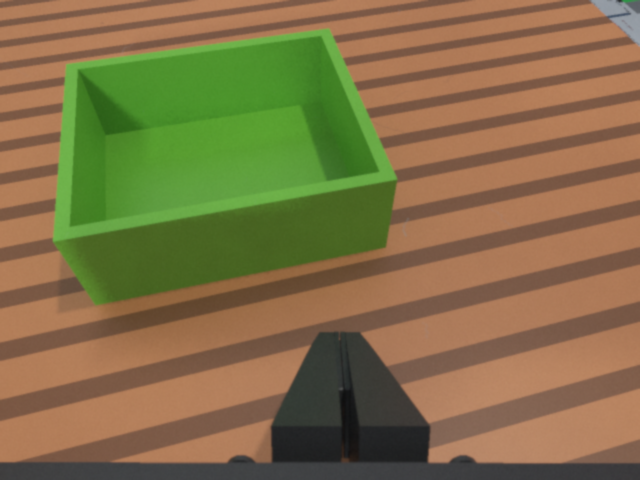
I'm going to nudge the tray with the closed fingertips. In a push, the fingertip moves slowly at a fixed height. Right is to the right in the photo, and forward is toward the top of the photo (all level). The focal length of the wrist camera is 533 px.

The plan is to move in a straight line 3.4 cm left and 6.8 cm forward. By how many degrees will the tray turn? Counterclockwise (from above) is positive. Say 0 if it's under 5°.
0
